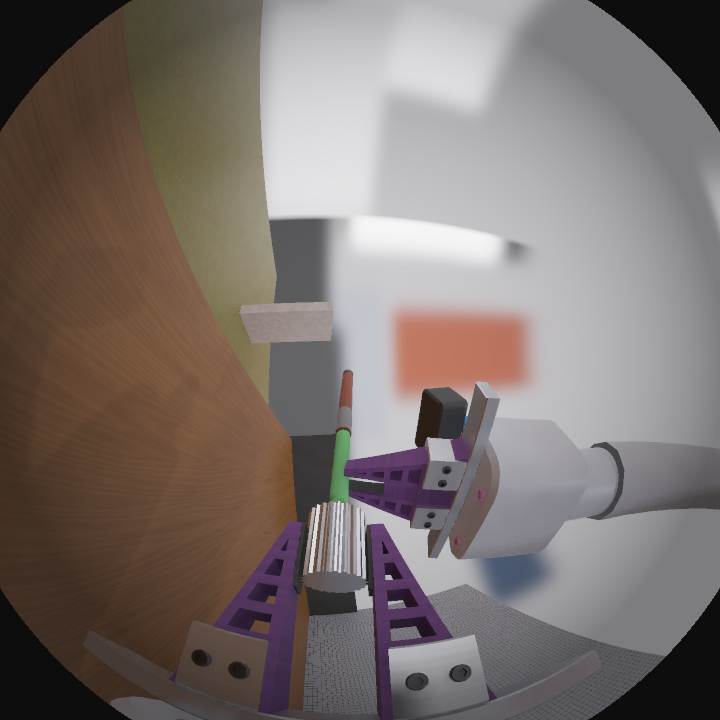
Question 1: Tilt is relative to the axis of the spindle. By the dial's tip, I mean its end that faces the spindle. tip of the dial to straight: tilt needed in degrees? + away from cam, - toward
+4°
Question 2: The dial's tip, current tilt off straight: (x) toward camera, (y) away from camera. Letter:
x
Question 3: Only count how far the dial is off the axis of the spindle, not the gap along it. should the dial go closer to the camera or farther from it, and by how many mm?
farther from the camera, 24.4 mm
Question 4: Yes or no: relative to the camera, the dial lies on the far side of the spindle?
No
